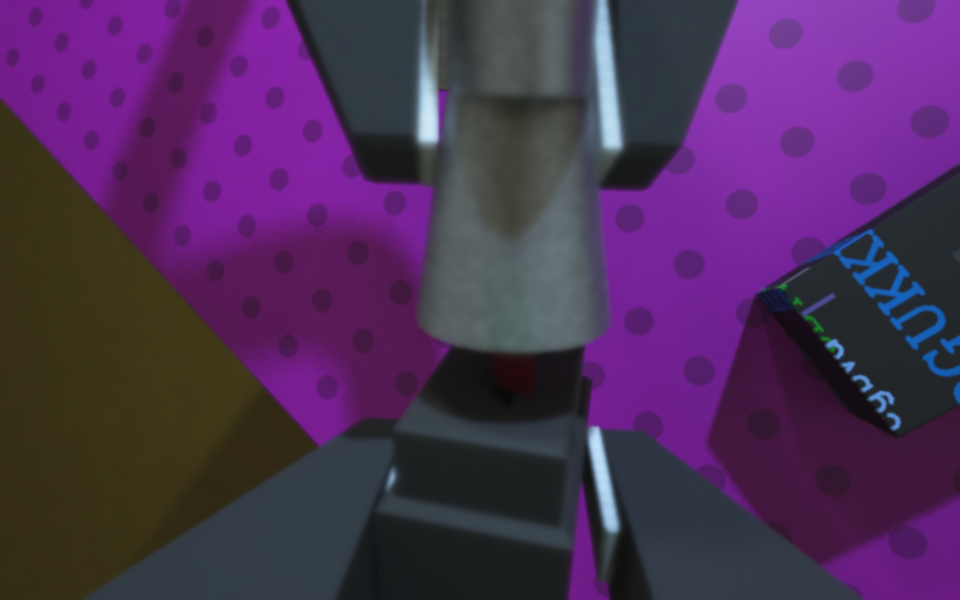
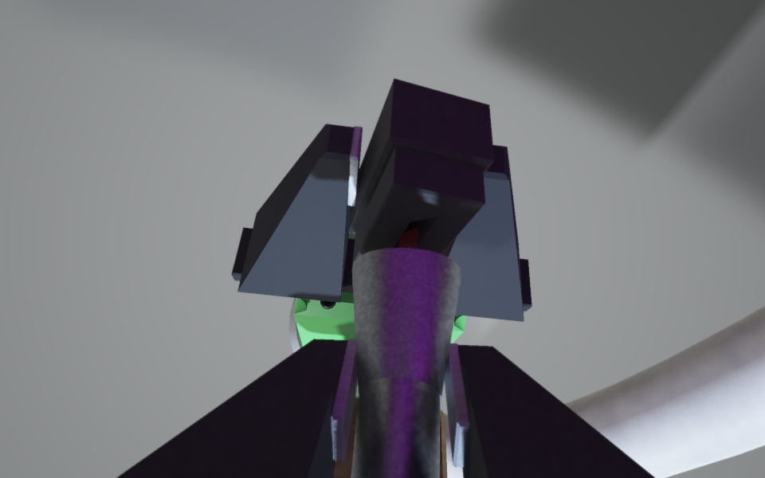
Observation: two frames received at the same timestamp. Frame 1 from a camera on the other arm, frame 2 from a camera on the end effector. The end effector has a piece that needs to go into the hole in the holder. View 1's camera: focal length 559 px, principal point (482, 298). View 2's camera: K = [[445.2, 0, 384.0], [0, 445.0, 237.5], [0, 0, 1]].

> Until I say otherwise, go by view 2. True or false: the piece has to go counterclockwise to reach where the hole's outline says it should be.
False.
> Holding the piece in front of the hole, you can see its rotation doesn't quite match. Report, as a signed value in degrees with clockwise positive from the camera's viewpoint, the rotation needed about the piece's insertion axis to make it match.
+18 degrees
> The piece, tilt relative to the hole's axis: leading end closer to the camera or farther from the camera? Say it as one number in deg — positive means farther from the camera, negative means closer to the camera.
+1
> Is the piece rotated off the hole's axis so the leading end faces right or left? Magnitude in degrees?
1 degree right
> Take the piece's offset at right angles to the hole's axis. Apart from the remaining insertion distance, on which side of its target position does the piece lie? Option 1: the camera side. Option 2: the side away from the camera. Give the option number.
2
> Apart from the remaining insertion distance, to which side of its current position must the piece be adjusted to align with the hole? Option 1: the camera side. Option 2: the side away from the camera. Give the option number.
1
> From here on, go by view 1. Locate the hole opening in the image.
(508, 366)
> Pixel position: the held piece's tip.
(507, 362)
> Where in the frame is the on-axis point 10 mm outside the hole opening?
(512, 285)
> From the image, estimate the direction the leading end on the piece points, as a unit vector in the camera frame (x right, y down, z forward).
[-0.01, 0.94, 0.33]
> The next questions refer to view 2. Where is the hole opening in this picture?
(410, 238)
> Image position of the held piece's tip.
(407, 248)
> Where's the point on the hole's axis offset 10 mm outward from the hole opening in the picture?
(408, 285)
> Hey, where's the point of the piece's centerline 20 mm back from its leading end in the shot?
(402, 348)
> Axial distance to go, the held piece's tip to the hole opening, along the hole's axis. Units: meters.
0.001 m
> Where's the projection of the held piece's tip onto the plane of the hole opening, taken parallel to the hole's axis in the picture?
(408, 242)
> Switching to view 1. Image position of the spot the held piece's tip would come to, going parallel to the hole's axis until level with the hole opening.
(506, 373)
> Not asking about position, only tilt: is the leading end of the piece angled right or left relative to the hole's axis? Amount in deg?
1 degree right
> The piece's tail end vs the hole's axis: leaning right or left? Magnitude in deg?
1 degree left
